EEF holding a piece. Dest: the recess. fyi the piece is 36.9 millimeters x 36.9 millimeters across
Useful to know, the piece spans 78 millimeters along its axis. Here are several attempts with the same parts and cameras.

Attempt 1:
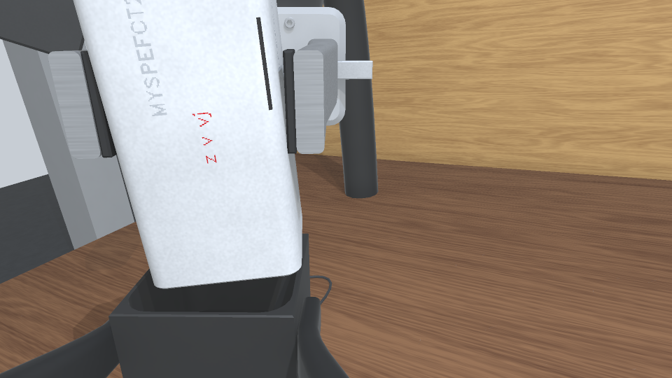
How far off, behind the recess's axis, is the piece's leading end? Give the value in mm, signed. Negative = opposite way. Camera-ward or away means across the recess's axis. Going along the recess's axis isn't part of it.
-6.2
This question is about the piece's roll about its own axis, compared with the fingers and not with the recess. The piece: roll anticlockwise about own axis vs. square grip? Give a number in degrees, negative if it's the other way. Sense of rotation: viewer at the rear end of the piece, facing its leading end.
0
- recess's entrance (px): [226, 266]
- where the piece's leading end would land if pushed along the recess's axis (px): [240, 275]

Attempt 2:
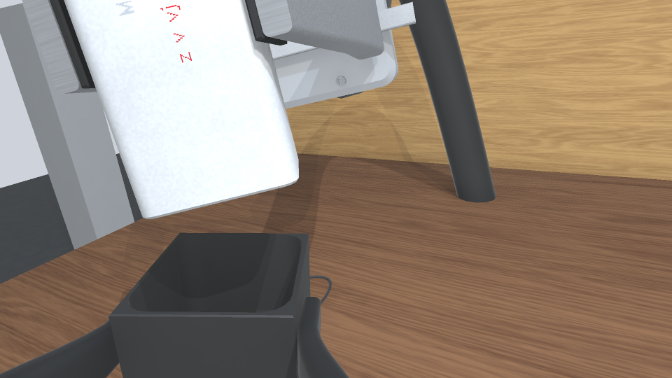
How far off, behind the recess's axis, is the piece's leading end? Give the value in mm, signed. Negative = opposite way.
-6.9
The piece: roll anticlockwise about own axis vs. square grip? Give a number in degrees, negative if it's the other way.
16
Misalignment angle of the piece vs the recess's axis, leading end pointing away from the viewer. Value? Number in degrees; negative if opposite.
-9
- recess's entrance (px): [226, 266]
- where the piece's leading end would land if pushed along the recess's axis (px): [240, 276]
